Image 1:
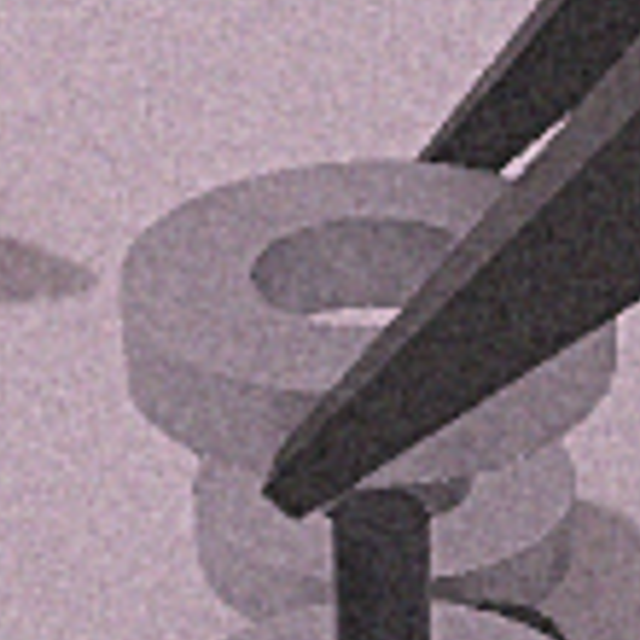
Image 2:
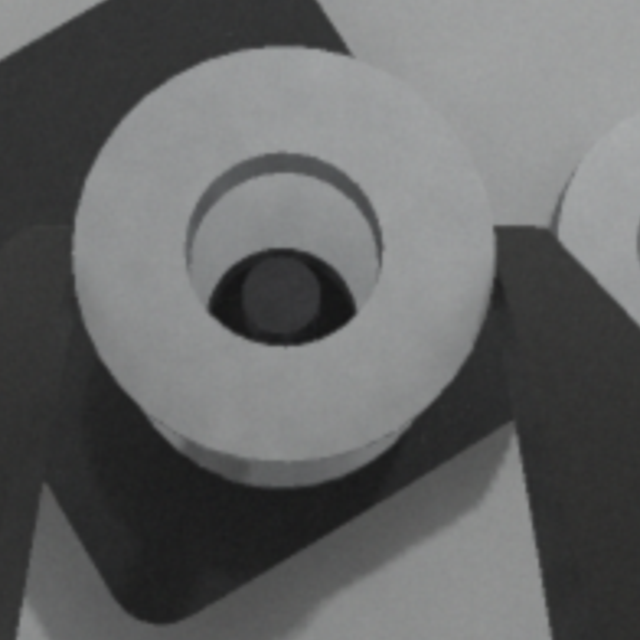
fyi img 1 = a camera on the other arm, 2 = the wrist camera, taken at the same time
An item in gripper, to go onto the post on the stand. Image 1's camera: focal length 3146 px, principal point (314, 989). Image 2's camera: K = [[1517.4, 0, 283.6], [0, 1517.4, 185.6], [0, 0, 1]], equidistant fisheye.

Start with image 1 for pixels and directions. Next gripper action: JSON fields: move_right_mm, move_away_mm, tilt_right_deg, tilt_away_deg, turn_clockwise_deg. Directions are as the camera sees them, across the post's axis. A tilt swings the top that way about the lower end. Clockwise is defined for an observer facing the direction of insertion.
{"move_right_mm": 0.8, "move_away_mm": -0.5, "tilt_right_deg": 0, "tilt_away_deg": 0, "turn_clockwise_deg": 0}

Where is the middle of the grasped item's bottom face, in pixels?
(370, 361)

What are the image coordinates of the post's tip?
(380, 515)

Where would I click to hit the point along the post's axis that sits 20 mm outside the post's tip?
(377, 324)

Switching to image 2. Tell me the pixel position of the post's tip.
(281, 295)

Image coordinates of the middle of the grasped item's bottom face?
(284, 264)

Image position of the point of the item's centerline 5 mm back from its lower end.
(284, 255)

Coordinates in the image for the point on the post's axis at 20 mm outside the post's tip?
(281, 265)

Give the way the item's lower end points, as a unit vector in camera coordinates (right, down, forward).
[0.00, 0.24, 0.97]

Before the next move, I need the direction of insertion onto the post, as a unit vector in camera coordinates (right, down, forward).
[0.00, 0.23, 0.97]

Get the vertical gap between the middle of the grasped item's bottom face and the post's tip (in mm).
16.0 mm

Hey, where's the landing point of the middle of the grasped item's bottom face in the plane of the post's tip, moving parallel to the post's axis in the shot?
(284, 288)

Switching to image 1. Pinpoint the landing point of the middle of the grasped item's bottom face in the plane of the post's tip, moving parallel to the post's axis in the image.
(372, 512)

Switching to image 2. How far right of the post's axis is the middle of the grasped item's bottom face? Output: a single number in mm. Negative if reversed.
+0.3
